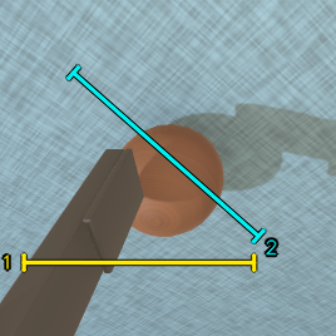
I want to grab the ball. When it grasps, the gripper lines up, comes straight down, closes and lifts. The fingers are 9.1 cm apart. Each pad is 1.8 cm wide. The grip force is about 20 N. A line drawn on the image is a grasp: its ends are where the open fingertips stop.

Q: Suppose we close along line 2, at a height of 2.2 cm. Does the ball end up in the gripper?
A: Yes
